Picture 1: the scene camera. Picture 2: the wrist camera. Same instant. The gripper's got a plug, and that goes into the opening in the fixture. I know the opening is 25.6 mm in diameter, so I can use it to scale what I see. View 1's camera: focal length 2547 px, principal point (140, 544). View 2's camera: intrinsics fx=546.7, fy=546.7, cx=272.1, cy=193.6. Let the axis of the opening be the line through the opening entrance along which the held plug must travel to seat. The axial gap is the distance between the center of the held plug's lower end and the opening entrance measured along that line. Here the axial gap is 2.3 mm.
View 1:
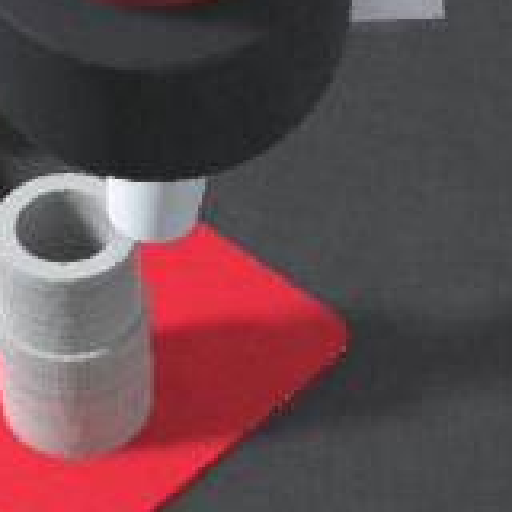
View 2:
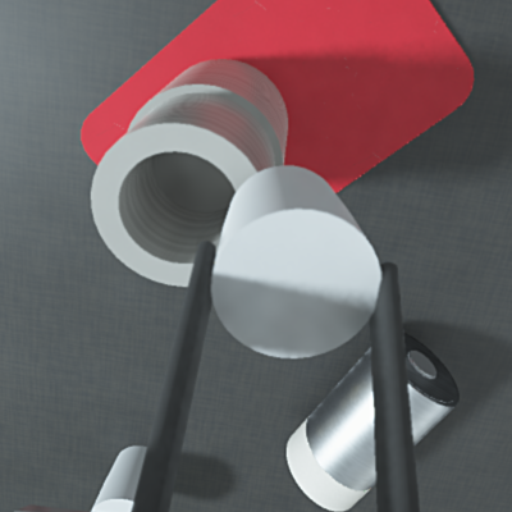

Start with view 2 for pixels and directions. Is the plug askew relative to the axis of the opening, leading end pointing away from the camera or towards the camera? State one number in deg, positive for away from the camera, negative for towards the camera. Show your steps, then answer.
Leading end at (284, 218)
20 mm back along its center line: (292, 266)
If it were straight, that would be at (280, 269)
The difference has a component of 6.0 px towards the camera
At about 5.23 px/mm, that's 6.0 / 5.23 = 1.1 mm
Its rear end leans asin(1.1 / 20) = 3° that way, so its leading end points away from the camera
Final answer: 3
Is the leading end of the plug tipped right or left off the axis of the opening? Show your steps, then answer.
Leading end at (284, 218)
20 mm back along its center line: (292, 266)
If it were straight, that would be at (280, 269)
The difference has a component of 11.0 px right
At about 5.92 px/mm, that's 11.0 / 5.92 = 1.9 mm
Its rear end leans asin(1.9 / 20) = 5° that way, so its leading end points left
Final answer: left
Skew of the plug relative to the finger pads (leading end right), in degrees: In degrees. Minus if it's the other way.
-6
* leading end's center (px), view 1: (152, 211)
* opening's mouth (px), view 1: (65, 225)
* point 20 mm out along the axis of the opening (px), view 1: (61, 169)
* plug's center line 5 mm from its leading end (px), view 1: (153, 196)
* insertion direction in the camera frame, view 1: [0.03, 0.60, 0.80]
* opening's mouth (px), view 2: (179, 209)
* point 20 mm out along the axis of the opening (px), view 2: (154, 257)
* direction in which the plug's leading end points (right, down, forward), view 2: [-0.05, -0.36, 0.93]
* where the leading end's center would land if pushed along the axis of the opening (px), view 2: (285, 213)
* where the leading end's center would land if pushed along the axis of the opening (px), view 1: (152, 217)
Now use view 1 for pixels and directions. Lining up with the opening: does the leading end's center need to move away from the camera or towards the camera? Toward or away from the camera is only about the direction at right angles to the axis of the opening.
towards
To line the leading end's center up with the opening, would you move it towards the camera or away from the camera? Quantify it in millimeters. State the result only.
towards, 1.4 mm
